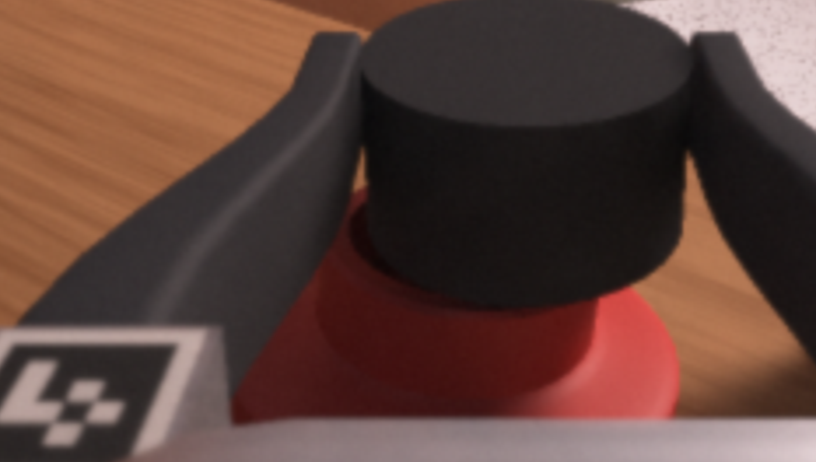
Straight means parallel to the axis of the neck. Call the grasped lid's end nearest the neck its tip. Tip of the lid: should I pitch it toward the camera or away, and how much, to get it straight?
Toward, 4°
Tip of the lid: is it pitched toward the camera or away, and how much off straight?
Away, 4°
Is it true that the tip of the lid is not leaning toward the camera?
Yes
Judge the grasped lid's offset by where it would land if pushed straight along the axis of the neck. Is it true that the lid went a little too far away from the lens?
Yes
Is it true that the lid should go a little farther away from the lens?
No
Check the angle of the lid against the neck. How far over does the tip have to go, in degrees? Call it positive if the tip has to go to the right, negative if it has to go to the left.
-6°
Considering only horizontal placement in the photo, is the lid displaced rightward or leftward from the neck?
It's displaced rightward.
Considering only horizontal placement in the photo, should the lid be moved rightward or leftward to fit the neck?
It should be moved leftward.
